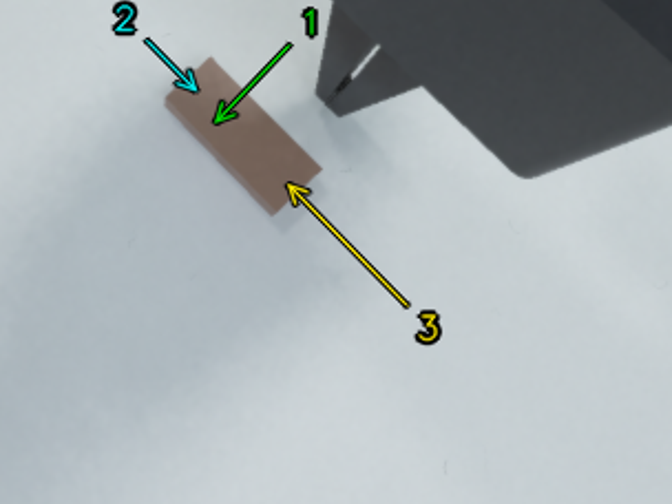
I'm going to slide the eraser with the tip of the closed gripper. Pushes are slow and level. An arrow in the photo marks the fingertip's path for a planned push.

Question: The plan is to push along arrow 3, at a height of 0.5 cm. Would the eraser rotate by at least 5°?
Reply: No
